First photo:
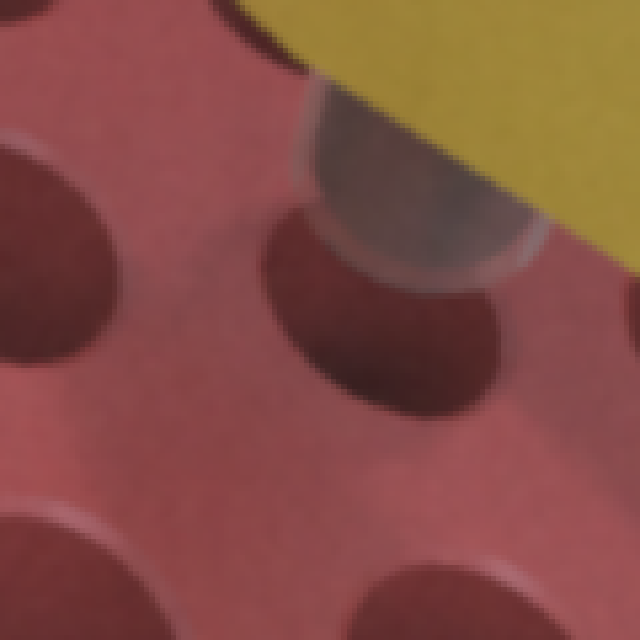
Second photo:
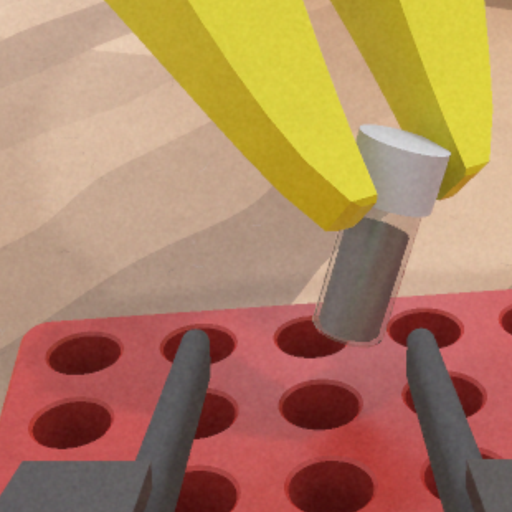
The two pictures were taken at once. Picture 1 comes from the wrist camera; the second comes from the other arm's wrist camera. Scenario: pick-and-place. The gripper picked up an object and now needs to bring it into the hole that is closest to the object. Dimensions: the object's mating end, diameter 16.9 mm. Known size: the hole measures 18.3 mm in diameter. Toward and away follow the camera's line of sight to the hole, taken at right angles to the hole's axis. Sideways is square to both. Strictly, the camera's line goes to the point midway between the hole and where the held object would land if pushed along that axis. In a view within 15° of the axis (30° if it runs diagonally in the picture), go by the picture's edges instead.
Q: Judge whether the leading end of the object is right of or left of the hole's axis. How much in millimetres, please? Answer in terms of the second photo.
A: 6.6 mm right
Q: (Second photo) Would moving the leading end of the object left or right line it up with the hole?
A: Left
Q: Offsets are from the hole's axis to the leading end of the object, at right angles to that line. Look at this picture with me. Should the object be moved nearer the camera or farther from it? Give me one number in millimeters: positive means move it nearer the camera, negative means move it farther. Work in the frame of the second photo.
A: +4.2 mm
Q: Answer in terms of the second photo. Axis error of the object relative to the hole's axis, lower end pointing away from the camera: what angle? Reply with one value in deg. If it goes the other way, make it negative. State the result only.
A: -10
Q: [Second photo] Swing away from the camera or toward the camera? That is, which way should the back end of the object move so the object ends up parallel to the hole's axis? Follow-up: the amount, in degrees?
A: 10 degrees toward
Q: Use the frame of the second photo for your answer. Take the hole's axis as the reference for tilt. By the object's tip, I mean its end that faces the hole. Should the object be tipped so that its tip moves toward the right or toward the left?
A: Its tip should move toward the right.
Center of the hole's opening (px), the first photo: (387, 296)
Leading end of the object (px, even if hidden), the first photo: (420, 180)
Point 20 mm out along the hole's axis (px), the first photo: (523, 122)
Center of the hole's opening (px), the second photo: (320, 403)
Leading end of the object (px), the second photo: (346, 332)
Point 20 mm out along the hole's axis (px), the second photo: (317, 332)
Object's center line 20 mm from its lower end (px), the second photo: (371, 251)
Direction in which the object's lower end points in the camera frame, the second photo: [-0.25, 0.88, 0.39]
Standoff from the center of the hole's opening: 17.0 mm
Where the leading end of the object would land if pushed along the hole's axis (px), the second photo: (348, 392)
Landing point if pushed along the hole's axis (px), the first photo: (308, 328)
